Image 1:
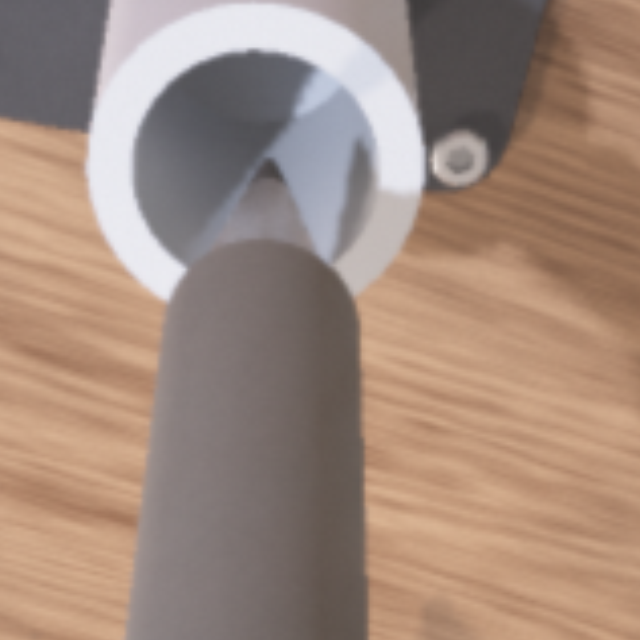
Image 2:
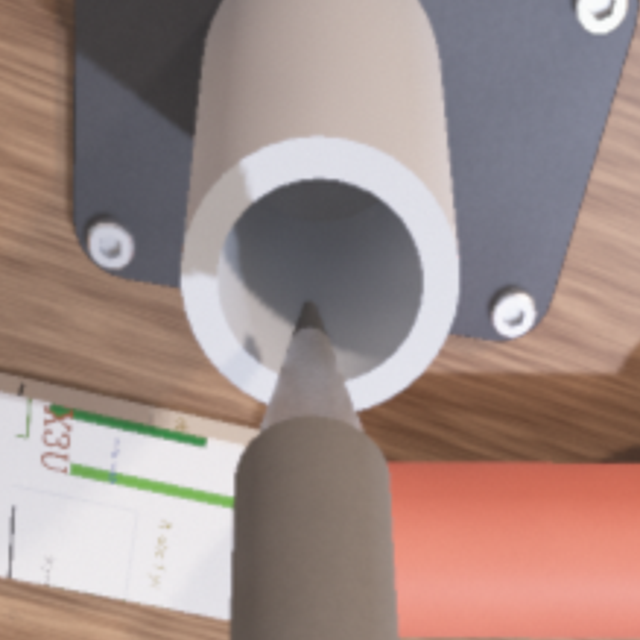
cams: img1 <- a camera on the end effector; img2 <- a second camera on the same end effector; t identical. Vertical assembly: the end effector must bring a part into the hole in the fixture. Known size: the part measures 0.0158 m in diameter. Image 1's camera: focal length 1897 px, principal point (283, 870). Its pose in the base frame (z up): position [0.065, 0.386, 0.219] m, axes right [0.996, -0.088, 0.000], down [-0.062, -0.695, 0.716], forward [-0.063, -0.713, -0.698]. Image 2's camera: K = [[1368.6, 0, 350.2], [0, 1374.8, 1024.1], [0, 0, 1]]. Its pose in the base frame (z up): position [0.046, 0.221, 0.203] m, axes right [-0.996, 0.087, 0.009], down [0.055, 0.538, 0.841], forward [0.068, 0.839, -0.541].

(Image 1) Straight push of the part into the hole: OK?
Yes. It's lined up and straight, so guide it straight in.
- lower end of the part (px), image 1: (269, 166)
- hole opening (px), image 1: (255, 175)
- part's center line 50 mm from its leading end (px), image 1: (255, 463)
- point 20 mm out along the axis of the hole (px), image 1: (253, 282)
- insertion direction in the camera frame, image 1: [0.00, -0.72, 0.70]
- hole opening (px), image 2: (320, 287)
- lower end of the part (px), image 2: (309, 307)
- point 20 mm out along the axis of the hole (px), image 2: (320, 393)
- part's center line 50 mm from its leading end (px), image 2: (314, 621)
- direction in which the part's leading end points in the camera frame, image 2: [-0.02, -0.85, 0.52]
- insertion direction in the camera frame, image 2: [-0.01, -0.84, 0.54]
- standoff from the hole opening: 1 mm
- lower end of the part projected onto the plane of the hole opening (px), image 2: (309, 300)
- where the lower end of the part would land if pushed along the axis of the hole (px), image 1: (269, 159)
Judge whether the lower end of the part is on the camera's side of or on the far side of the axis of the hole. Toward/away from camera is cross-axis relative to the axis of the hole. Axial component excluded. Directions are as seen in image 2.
far side
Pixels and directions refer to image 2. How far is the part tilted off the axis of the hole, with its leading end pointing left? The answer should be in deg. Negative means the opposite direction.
1
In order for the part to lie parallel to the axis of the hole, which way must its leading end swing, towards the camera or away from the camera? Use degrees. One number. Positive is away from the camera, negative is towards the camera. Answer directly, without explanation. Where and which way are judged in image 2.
1
